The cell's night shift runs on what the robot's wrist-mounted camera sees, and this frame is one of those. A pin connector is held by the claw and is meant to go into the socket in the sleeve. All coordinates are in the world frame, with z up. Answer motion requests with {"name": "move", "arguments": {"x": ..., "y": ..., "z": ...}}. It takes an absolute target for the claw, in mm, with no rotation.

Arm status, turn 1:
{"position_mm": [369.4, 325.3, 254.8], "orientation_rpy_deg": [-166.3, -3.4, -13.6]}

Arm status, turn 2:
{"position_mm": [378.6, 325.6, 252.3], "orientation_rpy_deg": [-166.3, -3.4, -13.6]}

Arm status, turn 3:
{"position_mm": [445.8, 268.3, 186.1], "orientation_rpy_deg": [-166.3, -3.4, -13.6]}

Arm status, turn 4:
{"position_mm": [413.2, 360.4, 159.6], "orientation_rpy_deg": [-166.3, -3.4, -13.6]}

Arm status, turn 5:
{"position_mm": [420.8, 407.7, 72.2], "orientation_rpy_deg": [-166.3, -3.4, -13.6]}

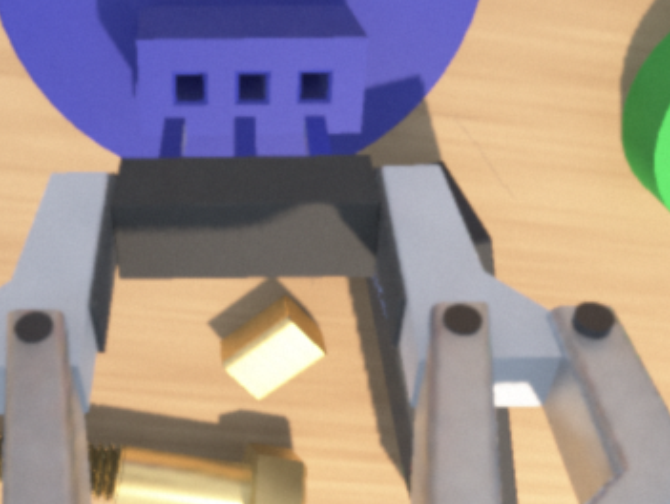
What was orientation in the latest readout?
[-166.3, -3.4, -13.6]
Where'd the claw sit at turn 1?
[369.4, 325.3, 254.8]
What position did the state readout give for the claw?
[420.8, 407.7, 72.2]
